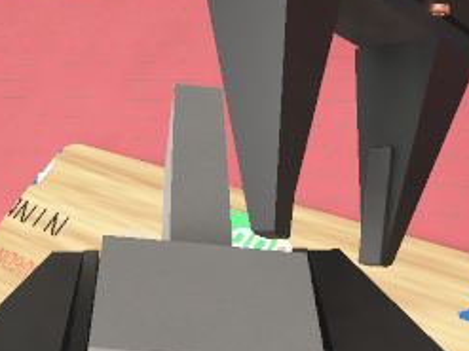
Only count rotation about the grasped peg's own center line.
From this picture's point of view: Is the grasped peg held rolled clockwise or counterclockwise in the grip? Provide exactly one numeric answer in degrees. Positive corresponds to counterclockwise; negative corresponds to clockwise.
-6.9
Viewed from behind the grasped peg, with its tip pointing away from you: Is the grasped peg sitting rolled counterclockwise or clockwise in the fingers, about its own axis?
Clockwise
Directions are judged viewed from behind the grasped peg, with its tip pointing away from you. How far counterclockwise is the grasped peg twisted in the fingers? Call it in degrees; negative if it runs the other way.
-6.9
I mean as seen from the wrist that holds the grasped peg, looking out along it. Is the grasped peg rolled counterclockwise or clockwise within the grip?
Clockwise
